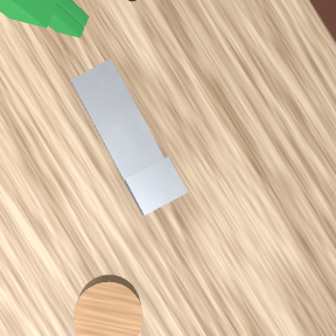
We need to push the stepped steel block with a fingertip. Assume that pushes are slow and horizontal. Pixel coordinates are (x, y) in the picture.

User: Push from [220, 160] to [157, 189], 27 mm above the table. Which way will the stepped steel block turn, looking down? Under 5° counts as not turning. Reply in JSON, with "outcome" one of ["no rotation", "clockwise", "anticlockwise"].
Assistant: {"outcome": "clockwise"}
